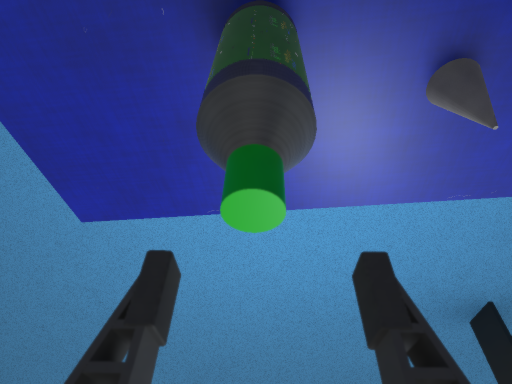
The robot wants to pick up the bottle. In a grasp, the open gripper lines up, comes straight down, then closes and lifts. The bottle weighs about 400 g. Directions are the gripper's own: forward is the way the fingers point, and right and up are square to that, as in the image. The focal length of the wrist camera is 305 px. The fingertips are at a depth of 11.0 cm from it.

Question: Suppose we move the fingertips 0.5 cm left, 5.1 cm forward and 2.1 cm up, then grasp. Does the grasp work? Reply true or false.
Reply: false

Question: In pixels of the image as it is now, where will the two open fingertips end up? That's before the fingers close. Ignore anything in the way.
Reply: (180, 135) and (329, 134)
